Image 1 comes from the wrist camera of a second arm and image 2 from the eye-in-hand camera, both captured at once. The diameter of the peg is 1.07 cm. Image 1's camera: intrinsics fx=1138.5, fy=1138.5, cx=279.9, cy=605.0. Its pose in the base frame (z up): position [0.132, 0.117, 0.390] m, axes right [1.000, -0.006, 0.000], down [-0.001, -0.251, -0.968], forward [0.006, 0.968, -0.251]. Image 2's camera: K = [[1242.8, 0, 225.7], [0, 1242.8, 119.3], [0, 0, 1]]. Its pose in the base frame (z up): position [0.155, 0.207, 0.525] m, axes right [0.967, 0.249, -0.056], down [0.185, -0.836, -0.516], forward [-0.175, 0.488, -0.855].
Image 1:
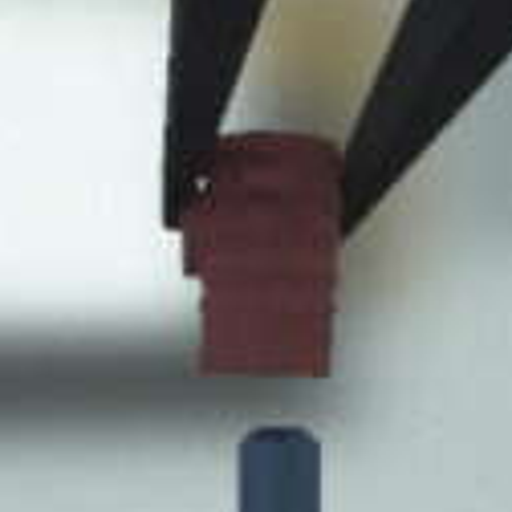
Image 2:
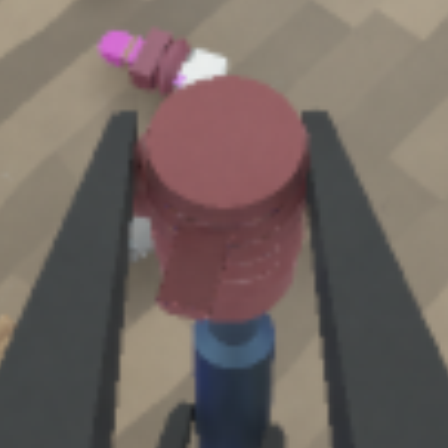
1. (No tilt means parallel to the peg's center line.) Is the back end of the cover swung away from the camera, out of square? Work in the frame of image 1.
No
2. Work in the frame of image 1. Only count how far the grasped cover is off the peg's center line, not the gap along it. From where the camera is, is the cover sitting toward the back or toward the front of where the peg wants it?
back
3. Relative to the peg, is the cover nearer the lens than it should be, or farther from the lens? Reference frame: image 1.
Farther
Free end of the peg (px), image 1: [279, 429]
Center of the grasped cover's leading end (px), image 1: [265, 375]
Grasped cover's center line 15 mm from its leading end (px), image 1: [269, 255]
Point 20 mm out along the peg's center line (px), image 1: [279, 270]
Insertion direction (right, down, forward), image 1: [0.00, 1.00, 0.04]
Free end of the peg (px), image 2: [233, 323]
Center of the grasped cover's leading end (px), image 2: [228, 260]
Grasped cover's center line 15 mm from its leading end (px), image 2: [226, 201]
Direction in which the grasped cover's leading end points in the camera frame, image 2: [0.01, 0.55, 0.83]
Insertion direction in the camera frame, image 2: [0.00, 0.68, 0.73]
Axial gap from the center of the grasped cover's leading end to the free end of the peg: 7.5 mm
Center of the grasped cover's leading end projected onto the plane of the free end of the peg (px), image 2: [228, 295]
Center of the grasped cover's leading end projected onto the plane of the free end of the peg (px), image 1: [265, 433]
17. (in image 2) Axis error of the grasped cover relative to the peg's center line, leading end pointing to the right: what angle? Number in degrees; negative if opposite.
0
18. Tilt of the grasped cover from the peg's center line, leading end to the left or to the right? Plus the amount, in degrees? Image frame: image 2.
0 deg
